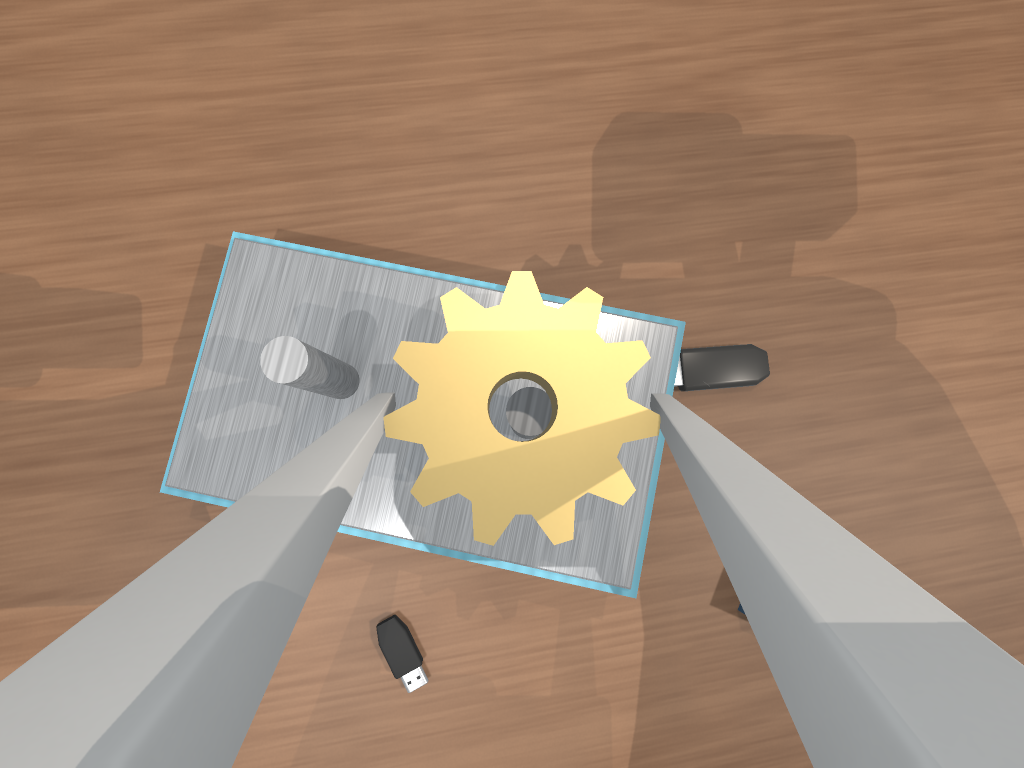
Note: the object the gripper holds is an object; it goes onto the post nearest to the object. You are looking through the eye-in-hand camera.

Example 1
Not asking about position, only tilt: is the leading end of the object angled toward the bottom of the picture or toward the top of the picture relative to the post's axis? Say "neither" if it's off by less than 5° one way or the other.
neither

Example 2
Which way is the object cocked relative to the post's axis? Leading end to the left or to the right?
left

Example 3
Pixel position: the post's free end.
(530, 411)

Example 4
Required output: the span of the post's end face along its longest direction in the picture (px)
49 px

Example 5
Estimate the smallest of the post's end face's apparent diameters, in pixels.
49 px

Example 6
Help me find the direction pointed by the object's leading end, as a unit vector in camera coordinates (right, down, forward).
[-0.02, 0.10, 1.00]

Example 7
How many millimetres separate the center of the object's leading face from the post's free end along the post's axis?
Unclear from nearly end-on: roughly 0 to 7 mm. A side view would settle it.

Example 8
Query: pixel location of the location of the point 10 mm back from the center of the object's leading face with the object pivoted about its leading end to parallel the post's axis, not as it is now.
(520, 406)

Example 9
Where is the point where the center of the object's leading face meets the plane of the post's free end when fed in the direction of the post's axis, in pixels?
(520, 410)
